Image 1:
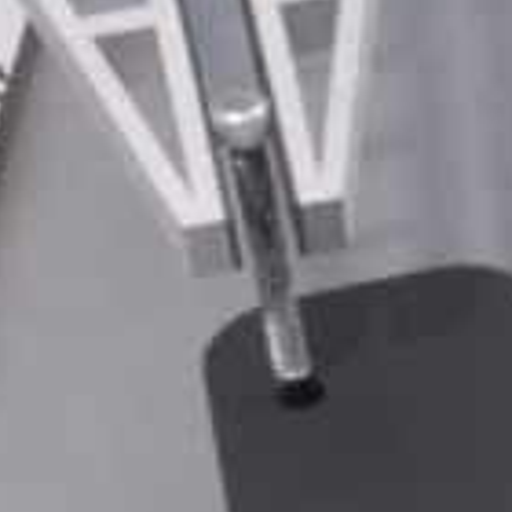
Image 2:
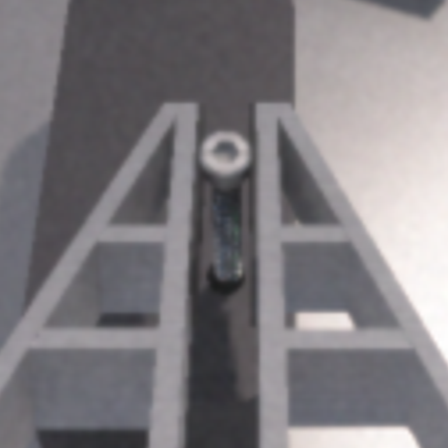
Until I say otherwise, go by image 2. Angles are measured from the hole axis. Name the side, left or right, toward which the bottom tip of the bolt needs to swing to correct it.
left
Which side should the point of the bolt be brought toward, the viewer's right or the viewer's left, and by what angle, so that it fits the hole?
The viewer's left, 2°
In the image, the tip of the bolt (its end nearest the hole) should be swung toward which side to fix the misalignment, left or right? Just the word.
left
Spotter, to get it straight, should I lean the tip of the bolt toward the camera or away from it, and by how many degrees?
Toward the camera, 4°
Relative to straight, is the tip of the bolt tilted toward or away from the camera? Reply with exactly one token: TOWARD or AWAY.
AWAY
